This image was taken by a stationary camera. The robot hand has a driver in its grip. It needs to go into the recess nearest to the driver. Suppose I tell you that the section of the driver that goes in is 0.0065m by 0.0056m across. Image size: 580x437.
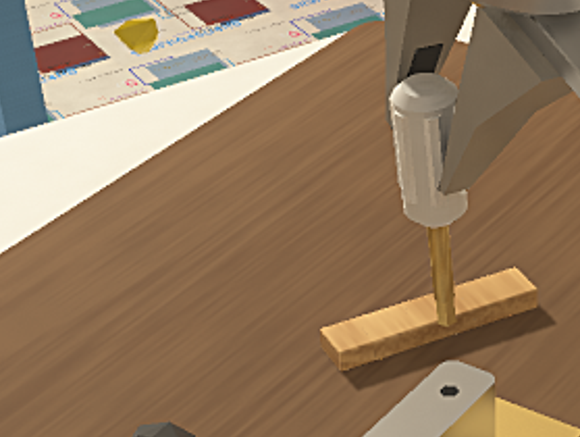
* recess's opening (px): (449,391)
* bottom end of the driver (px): (446,320)
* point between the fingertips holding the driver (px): (427,156)
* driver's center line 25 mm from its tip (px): (440,256)
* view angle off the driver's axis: 51.1°
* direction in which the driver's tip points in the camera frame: [0.05, 0.74, 0.68]
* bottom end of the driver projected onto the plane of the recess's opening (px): (449,391)

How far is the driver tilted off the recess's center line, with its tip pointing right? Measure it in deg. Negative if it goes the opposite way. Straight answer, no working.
+2.7

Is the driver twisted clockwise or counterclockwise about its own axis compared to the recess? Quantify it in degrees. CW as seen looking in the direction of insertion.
Unclear from this view: probably between 52.0° clockwise and 12.0° clockwise. I'd look again from closer, or from another side.

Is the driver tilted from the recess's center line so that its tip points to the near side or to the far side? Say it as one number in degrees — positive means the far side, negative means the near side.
+3.4
